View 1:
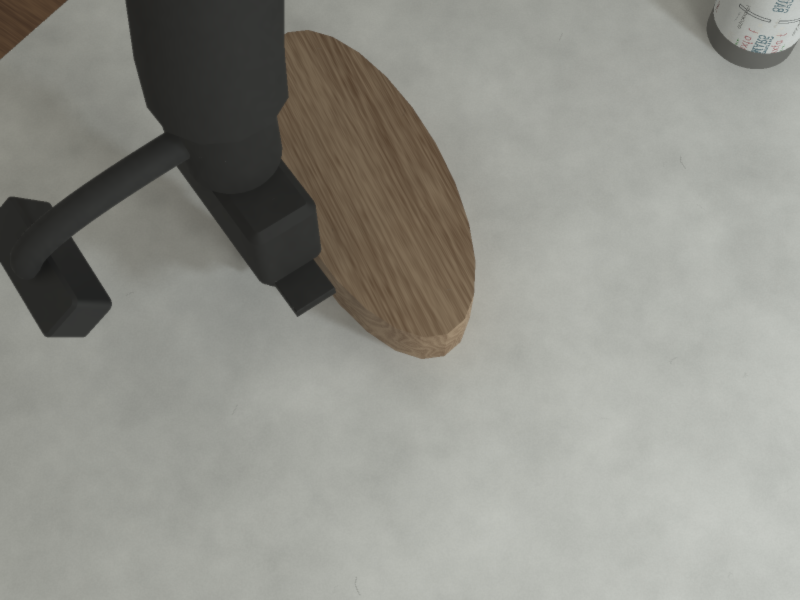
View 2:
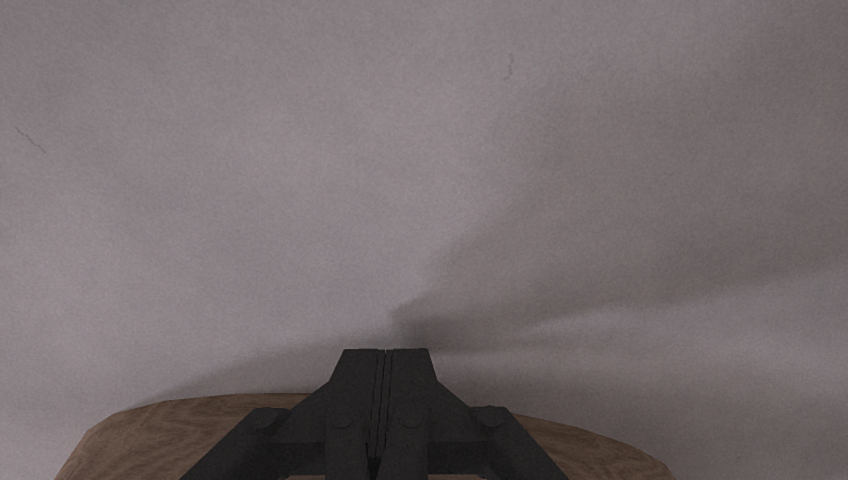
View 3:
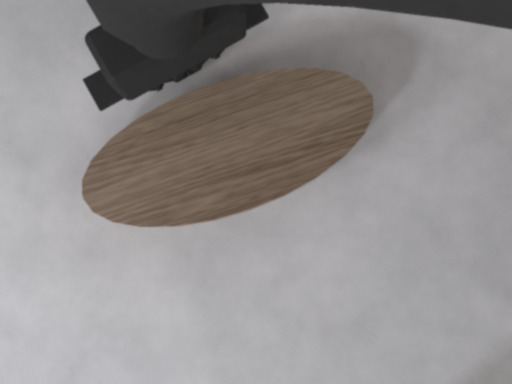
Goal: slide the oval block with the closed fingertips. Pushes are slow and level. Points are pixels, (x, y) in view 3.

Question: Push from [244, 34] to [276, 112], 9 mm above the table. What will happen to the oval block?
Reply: It slides, and turns clockwise by about 20° (seen from above).
